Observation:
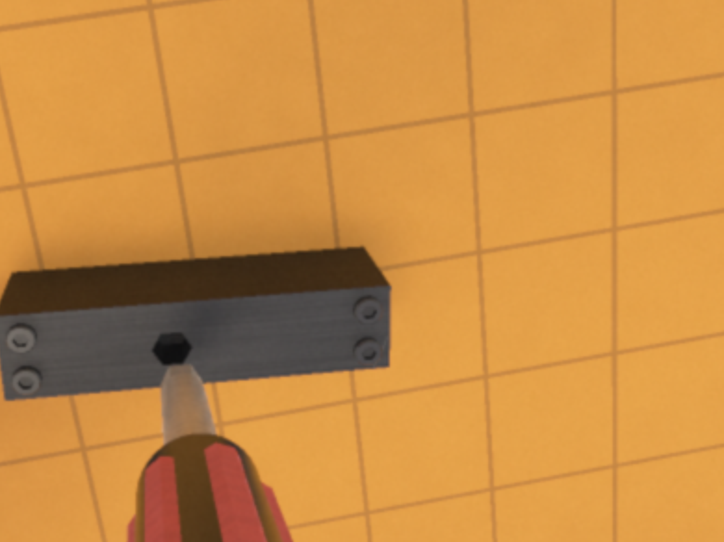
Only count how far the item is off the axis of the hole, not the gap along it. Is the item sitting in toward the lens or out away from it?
out

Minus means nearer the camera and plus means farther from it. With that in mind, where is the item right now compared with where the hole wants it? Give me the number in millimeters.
+1 mm

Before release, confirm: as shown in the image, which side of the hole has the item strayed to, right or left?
Right

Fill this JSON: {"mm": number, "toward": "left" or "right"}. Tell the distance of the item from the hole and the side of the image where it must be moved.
{"mm": 2, "toward": "left"}

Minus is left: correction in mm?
-2 mm

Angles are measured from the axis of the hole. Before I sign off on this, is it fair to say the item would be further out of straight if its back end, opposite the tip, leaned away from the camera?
No

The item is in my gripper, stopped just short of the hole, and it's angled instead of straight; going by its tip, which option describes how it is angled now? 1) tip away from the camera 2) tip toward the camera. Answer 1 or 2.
1
